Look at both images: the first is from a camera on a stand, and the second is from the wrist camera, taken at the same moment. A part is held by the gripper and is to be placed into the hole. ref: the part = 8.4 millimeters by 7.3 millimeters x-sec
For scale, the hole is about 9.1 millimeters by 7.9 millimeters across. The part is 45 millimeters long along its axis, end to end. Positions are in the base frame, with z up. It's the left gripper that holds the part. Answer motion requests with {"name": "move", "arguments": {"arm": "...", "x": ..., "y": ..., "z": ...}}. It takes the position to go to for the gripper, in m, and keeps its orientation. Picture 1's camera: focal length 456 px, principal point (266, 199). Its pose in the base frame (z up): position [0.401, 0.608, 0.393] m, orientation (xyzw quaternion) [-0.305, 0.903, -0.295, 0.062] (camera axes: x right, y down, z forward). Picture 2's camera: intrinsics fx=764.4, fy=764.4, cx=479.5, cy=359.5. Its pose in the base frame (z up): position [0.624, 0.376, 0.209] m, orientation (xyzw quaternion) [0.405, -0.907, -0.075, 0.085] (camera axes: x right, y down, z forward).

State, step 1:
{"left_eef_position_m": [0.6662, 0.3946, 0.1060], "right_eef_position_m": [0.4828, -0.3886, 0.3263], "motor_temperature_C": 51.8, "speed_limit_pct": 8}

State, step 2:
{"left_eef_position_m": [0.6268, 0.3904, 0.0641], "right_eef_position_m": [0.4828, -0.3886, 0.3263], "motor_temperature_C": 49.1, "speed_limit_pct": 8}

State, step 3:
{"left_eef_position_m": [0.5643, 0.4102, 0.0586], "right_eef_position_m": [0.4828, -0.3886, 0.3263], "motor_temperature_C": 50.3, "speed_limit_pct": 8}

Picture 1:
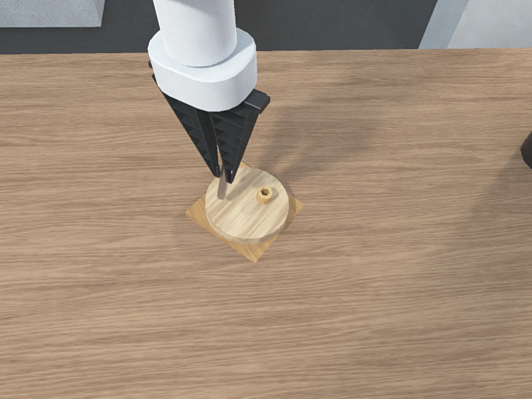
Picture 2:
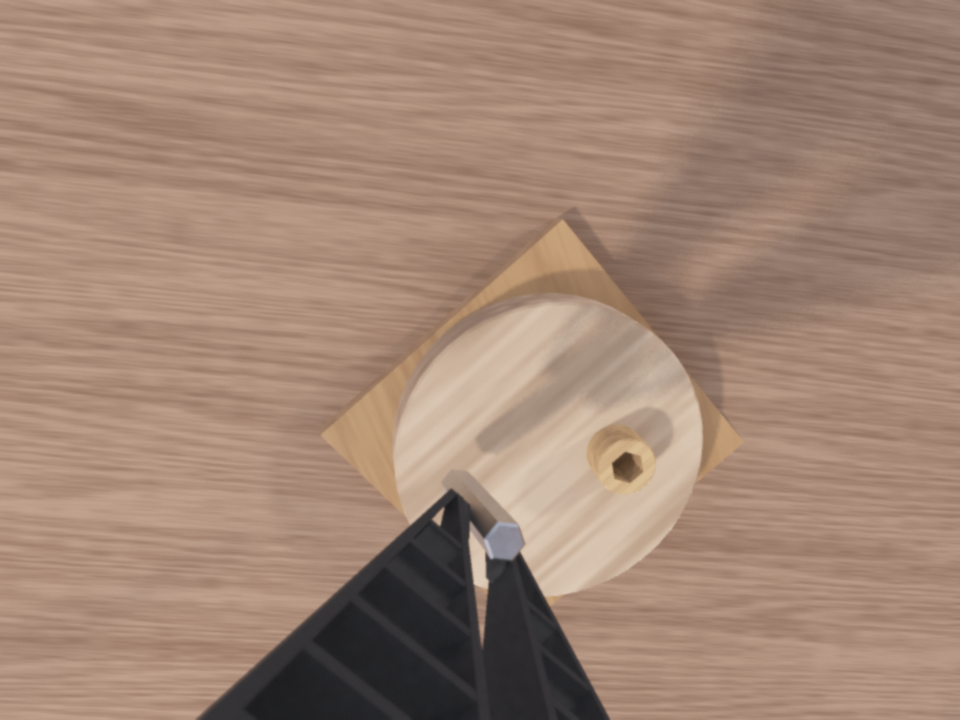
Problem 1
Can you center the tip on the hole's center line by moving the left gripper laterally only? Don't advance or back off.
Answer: {"name": "move", "arguments": {"arm": "left", "x": 0.5361, "y": 0.3762, "z": 0.0565}}
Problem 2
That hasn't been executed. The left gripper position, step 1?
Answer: [0.6662, 0.3946, 0.1060]
